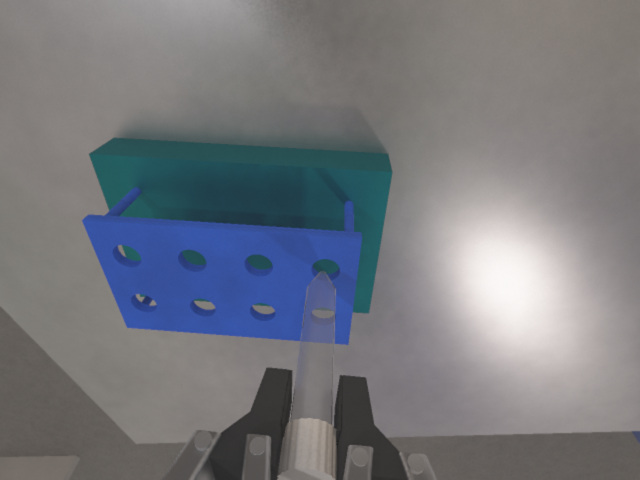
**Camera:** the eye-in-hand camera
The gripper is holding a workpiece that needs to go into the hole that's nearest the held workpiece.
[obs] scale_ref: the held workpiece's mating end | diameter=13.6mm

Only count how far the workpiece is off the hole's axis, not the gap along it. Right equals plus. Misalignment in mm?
-1.4 mm
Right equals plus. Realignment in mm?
1.4 mm
